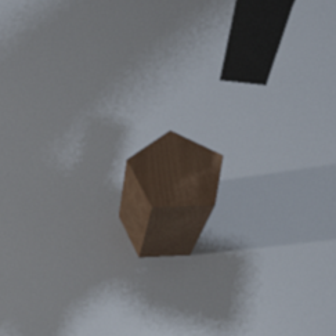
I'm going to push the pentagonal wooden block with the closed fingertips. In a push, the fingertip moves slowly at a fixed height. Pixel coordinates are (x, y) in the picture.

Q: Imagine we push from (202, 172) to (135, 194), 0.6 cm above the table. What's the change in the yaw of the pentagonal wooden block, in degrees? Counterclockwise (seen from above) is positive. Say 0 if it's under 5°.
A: 43
